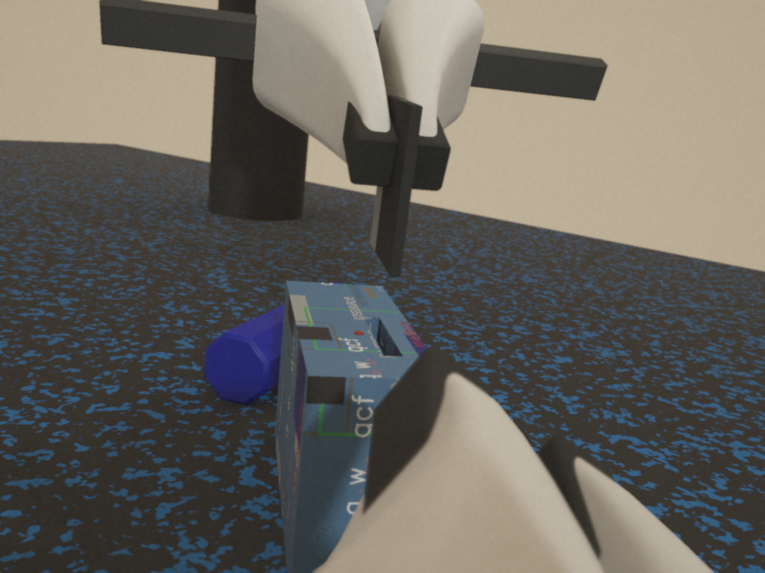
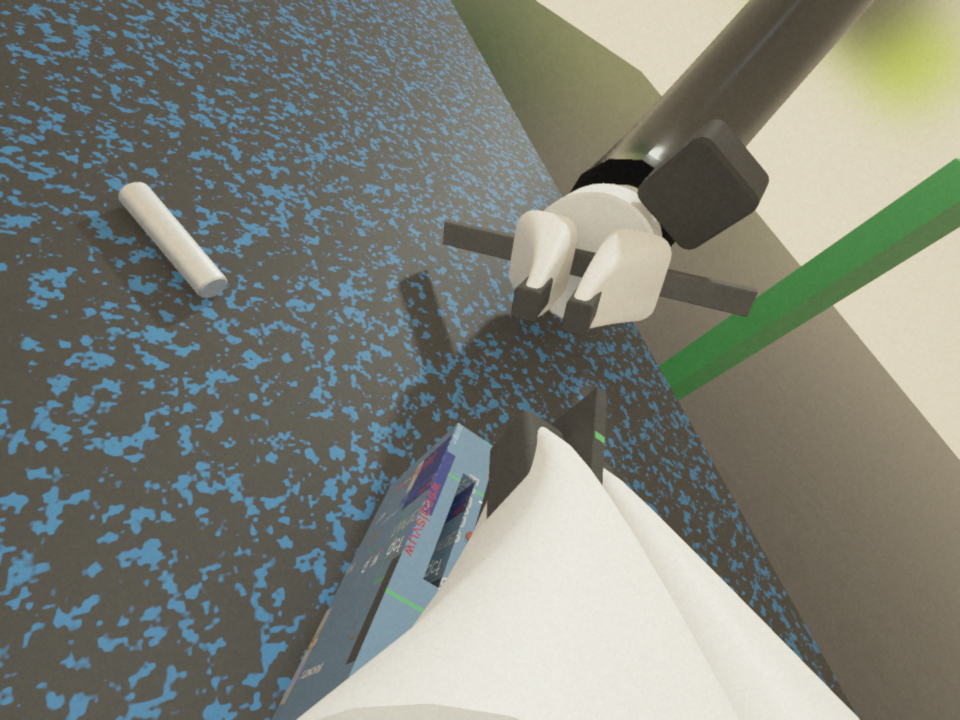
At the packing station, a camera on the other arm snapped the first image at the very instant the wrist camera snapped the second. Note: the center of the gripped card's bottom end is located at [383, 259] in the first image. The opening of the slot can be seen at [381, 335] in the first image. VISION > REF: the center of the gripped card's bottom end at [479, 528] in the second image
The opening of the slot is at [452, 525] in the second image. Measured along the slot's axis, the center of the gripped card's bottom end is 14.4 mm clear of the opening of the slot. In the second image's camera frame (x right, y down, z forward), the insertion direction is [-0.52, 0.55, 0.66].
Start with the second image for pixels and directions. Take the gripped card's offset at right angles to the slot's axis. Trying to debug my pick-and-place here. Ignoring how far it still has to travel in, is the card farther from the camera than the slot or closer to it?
Closer
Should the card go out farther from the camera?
Yes
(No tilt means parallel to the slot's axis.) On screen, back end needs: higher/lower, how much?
Lower, 3°
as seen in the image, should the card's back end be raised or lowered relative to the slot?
it should be lowered.
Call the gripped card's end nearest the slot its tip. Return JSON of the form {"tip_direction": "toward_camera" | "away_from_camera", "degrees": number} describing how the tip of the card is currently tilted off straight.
{"tip_direction": "toward_camera", "degrees": 3}
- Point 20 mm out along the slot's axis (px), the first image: [391, 237]
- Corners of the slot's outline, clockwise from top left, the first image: [362, 316], [379, 317], [403, 356], [383, 355]
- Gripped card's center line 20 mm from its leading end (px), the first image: [396, 162]
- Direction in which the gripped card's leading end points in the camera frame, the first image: [-0.12, 0.95, 0.30]
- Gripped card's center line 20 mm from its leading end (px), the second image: [547, 479]
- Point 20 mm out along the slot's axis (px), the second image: [504, 490]
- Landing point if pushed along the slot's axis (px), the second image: [442, 550]
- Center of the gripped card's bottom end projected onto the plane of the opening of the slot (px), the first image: [376, 326]
